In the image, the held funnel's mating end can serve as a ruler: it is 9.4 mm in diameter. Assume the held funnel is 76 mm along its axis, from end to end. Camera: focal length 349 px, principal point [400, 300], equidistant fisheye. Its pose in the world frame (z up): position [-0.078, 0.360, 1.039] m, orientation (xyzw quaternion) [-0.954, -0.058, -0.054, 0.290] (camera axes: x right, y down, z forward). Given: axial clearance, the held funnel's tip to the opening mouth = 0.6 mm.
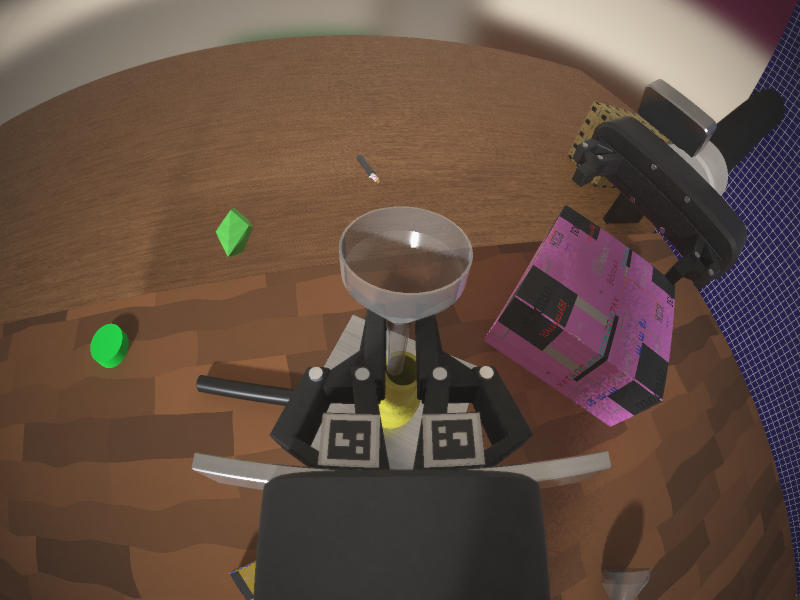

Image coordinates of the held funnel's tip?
[394, 368]
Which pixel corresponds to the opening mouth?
[402, 369]
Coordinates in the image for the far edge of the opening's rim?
[407, 355]
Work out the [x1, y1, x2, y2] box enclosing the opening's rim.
[385, 354, 418, 385]
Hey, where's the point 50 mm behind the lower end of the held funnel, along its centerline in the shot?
[401, 300]
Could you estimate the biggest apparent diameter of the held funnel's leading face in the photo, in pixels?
16 px
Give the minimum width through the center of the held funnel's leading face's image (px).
14 px
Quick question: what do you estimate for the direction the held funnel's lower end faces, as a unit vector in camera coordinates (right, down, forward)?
[-0.06, 0.64, 0.76]
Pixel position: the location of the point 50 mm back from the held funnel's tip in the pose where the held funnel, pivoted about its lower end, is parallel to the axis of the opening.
[412, 314]
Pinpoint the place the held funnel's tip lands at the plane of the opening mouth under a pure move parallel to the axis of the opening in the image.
[394, 369]
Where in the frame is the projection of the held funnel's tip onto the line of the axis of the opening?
[402, 369]
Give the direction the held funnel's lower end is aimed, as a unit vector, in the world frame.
[0.09, -0.11, -0.99]
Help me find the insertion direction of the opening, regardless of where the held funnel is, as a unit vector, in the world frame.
[0.00, 0.00, -1.00]
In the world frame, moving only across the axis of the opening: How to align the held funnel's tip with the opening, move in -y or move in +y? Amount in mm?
+y, 0.2 mm
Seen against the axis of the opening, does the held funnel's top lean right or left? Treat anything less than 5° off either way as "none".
left
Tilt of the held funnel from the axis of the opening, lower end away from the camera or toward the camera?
toward
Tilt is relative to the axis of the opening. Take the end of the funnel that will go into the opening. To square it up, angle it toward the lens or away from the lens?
Away from the lens
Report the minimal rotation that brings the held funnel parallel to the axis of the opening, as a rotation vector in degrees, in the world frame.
[6, 5, 0]
